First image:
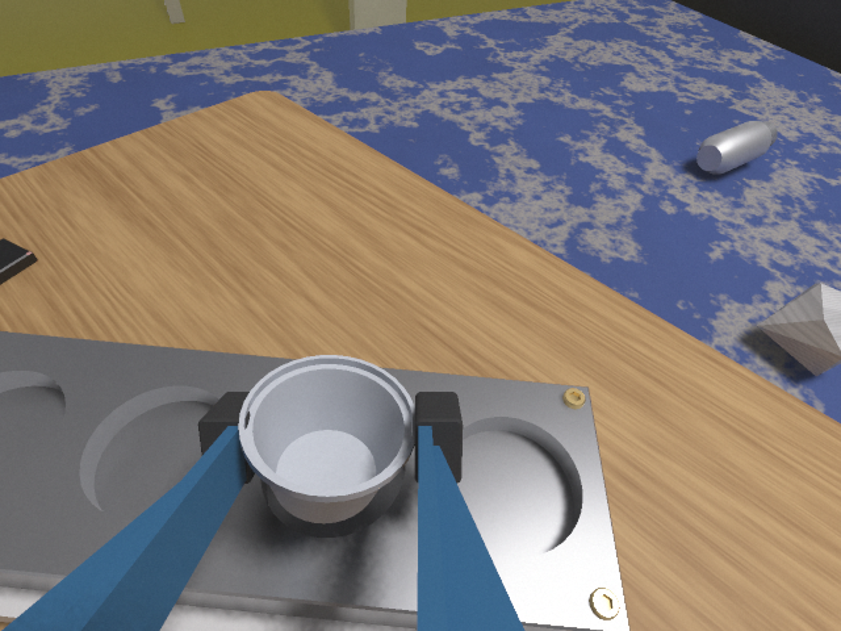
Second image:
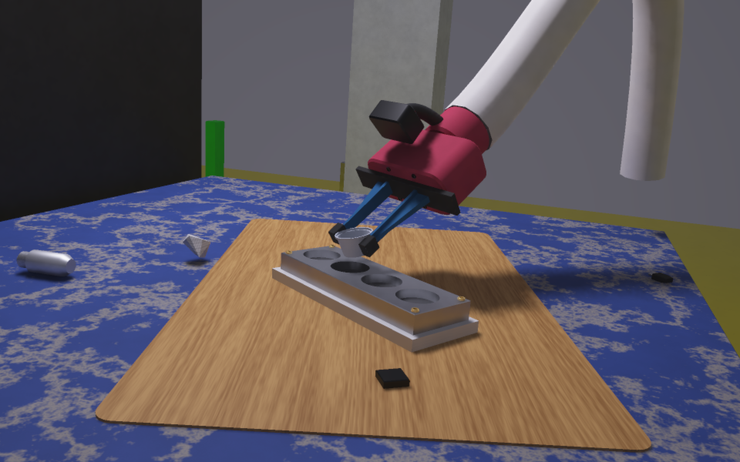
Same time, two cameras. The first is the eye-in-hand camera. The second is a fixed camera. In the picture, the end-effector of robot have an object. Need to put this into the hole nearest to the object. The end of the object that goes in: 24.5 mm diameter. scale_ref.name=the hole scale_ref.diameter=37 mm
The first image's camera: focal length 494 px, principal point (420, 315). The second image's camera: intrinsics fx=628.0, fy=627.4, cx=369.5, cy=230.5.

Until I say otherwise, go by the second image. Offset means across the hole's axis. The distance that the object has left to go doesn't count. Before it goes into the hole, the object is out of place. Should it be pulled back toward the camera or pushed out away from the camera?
Pulled back
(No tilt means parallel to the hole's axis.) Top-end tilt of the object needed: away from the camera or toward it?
The top end needs tilting 2° away from the camera.
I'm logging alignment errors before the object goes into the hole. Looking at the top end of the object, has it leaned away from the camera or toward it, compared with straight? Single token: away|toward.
toward
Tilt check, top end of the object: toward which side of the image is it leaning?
Left
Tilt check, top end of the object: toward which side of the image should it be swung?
Right
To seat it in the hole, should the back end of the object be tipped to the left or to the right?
right
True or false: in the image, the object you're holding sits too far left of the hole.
False
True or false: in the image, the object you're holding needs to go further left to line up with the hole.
True
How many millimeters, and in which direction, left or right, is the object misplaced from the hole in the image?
5.5 mm, right
